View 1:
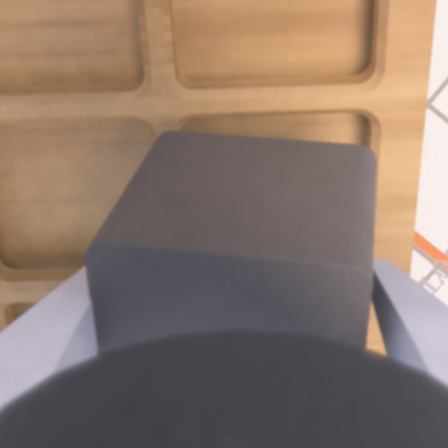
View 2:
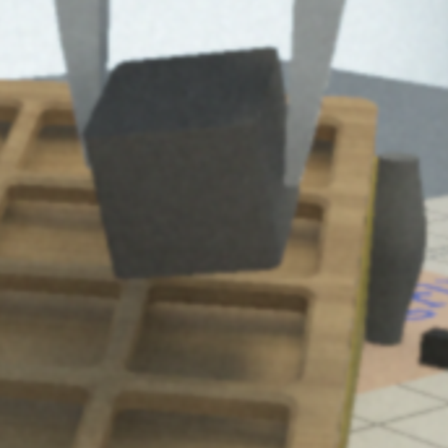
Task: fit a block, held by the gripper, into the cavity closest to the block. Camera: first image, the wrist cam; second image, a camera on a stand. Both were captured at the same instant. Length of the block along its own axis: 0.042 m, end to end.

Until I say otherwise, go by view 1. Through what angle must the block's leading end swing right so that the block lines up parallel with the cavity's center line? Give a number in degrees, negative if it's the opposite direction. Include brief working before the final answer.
Leading end at [262, 232]
30 mm back along its center line: [238, 320]
If it were straight, that would be at [266, 321]
The difference has a component of 28.7 px left
At about 5.58 px/mm, that's 28.7 / 5.58 = 5.1 mm
Its tail end leans asin(5.1 / 30) = 10° that way, so its leading end points right
=> -10
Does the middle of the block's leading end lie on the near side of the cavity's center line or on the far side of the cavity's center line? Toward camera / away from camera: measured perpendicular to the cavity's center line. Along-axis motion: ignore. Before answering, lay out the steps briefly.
View 1: leading end at [262, 232], cavity at [276, 203]
View 2: leading end at [208, 231], cavity at [218, 327]
Let g be the gap along the axis, d the offset away from view 1's camera, and s the offset to the right in view 1
s ≈ -3.7 mm
In view 1 it looks 5.9 mm out along the axis: 0.5 g + 0.87 d + 0.02 s = 5.9
In view 2 it looks 25.7 mm out along the axis: 0.84 g - 0.55 d - 0.04 s = 25.7
Solving: g = 25.4 mm, d = -7.7 mm
=> near side
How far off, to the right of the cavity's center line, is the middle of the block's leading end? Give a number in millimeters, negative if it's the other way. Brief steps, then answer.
Leading end at [262, 232], cavity at [276, 203]
Gap along the axis ≈ 25.4 mm
Pushed straight in, it lands at [259, 177]
Its miss has a component of 15.1 px left
Scale that way ≈ 4.06 px/mm
Offset = 15.1 / 4.06 = 3.7 mm
=> -3.7
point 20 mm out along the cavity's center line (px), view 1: [280, 247]
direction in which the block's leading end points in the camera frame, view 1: [0.17, -0.50, 0.85]
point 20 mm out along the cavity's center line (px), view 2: [219, 264]
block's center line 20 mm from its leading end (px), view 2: [196, 165]
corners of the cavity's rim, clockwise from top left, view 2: [148, 278], [310, 289], [295, 382], [122, 367]
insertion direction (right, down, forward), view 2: [0.04, 0.82, 0.57]
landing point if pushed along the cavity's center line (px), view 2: [207, 311]
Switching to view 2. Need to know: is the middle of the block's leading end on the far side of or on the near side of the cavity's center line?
far side
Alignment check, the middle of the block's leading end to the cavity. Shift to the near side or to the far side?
near side
